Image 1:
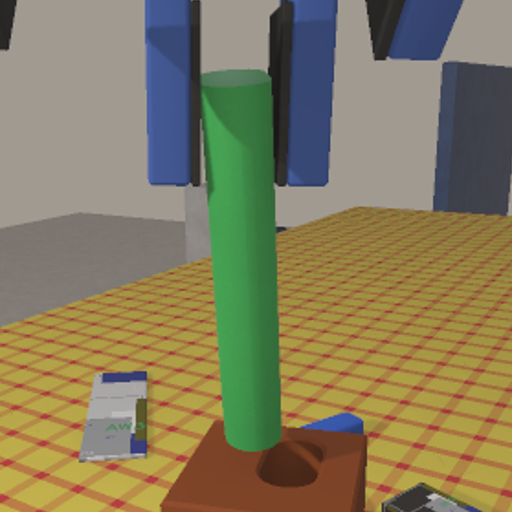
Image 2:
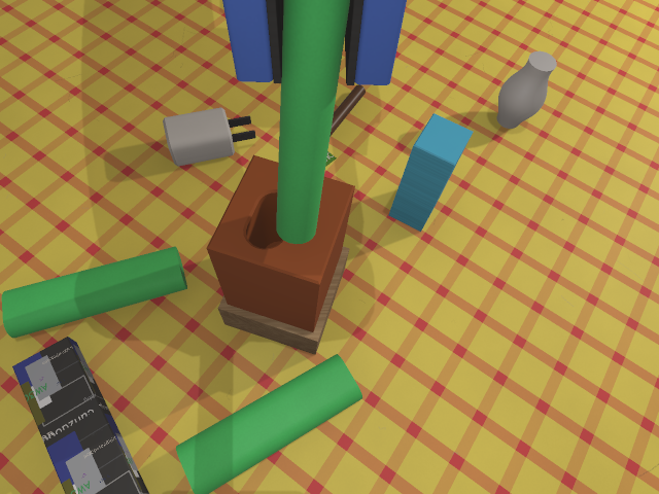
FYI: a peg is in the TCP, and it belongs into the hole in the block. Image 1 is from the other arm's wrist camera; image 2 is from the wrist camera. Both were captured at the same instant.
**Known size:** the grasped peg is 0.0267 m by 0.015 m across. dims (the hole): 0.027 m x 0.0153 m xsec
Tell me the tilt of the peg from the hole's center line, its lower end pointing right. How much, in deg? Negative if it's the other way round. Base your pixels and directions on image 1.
1.7
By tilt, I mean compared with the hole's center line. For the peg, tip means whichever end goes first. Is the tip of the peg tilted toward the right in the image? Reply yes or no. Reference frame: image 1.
yes
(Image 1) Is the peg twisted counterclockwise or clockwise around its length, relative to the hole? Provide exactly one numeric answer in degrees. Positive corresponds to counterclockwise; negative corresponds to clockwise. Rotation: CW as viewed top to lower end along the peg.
18.2
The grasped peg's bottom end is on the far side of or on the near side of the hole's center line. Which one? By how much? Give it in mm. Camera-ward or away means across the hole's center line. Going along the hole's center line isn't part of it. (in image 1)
far side, 3 mm
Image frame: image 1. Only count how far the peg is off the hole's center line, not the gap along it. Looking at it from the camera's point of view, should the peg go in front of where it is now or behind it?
front
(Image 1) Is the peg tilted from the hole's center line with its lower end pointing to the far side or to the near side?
far side
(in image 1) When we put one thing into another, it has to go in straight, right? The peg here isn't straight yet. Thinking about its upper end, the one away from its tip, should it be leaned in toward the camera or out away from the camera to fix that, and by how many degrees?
Out away from the camera, 9.2 degrees.
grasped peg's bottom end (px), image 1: [251, 421]
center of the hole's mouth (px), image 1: [292, 459]
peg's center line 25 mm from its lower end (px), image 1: [247, 341]
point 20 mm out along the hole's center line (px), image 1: [292, 391]
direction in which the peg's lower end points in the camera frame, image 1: [0.06, 0.89, 0.44]
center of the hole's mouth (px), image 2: [270, 218]
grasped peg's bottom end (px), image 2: [296, 216]
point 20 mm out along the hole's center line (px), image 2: [268, 190]
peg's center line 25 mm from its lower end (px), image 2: [300, 168]
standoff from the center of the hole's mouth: 10 mm
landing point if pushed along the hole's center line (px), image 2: [296, 228]
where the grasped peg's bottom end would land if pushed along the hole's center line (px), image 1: [251, 453]
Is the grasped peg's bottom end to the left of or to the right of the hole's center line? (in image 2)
right
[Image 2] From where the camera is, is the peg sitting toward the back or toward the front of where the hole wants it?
front
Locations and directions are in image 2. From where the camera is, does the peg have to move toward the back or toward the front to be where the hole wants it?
back
